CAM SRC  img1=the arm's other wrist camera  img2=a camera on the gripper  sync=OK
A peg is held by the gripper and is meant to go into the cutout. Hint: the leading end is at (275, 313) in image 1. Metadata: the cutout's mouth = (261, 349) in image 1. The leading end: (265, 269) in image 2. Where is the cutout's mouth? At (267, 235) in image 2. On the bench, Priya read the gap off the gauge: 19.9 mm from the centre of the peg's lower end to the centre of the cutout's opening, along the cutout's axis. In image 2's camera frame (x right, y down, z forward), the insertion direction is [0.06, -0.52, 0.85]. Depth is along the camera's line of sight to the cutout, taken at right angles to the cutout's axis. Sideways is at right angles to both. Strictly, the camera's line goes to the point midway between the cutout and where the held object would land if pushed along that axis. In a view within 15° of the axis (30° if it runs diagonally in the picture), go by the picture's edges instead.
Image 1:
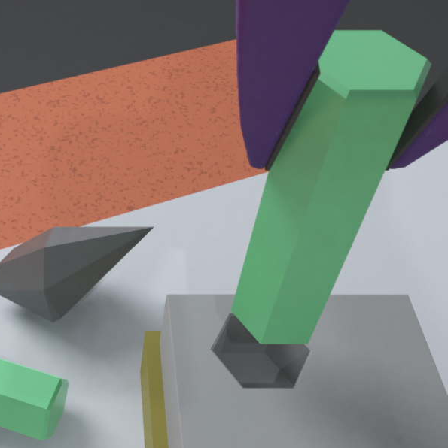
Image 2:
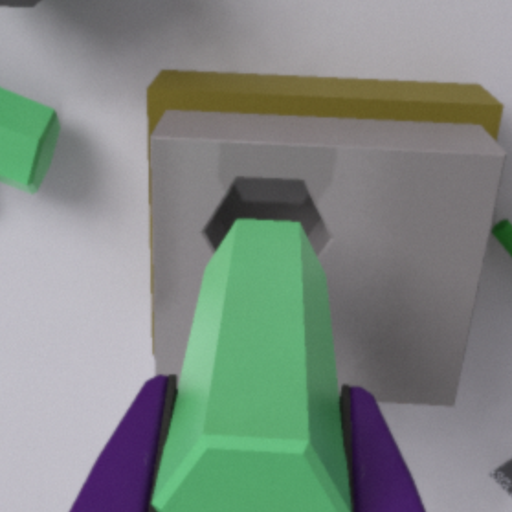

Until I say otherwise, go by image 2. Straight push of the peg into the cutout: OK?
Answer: Yes. It's lined up and straight, so push it straight in.
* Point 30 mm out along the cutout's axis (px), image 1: (283, 290)
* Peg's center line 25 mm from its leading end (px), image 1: (295, 256)
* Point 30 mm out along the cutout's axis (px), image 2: (264, 285)
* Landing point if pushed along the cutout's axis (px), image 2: (267, 237)
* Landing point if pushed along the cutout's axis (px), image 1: (262, 350)
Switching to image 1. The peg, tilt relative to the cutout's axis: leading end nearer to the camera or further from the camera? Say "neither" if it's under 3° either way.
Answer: neither
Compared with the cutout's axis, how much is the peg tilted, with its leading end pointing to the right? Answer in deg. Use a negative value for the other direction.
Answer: 0
